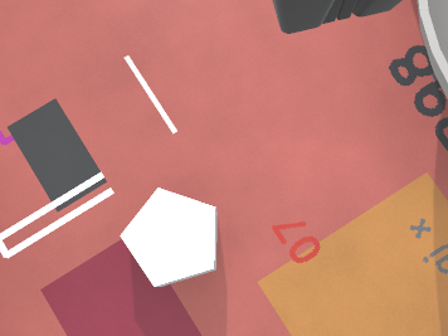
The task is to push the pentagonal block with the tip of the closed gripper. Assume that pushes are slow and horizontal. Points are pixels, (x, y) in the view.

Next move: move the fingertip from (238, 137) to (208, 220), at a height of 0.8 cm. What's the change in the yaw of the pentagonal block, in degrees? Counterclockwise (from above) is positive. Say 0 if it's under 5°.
-21
